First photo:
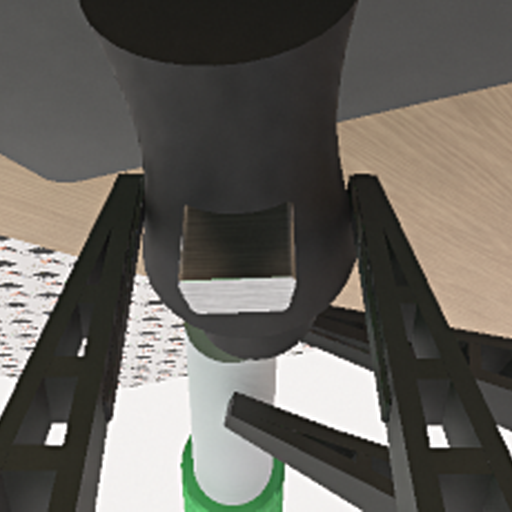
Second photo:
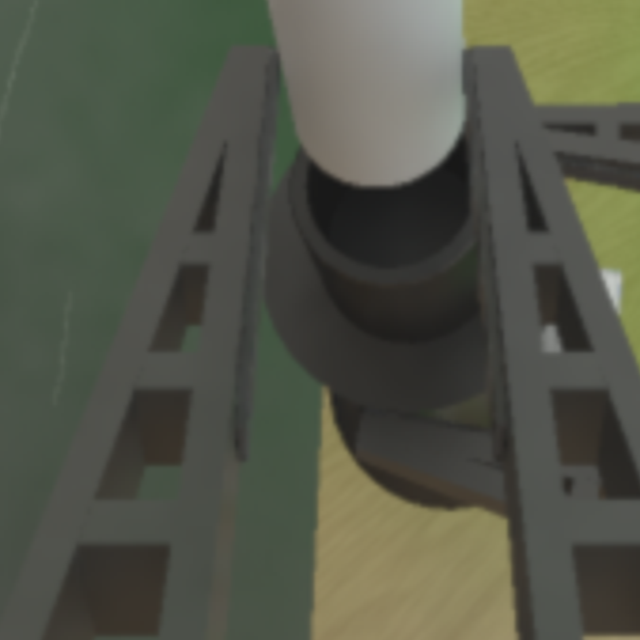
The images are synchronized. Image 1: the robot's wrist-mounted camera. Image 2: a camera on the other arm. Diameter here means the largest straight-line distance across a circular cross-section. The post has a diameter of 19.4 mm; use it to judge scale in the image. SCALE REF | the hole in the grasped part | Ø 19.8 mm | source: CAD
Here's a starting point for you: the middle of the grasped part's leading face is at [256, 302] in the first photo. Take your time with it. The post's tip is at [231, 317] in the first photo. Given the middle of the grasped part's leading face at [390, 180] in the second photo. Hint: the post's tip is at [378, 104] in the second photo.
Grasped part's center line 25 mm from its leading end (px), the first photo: [248, 223]
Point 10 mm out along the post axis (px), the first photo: [231, 287]
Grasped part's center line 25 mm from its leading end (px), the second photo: [412, 254]
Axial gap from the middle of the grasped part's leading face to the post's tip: 7.9 mm
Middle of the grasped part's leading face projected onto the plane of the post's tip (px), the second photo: [387, 148]
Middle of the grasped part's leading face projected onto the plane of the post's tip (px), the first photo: [256, 326]
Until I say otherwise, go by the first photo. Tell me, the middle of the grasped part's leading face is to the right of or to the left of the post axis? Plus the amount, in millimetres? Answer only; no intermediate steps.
5.1 mm right
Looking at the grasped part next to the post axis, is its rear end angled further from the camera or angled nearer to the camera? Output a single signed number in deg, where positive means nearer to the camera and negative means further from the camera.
+3
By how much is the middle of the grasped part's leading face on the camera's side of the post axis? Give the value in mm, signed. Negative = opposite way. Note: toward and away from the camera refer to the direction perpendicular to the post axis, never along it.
+1.8
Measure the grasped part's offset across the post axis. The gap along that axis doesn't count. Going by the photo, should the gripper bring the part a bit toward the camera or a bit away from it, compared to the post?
A bit away from the camera, 1.8 mm.
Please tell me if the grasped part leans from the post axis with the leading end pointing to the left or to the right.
Right
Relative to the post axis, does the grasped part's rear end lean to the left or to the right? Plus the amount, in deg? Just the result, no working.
4° left
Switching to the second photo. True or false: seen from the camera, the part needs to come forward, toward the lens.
False
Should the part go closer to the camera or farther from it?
Farther
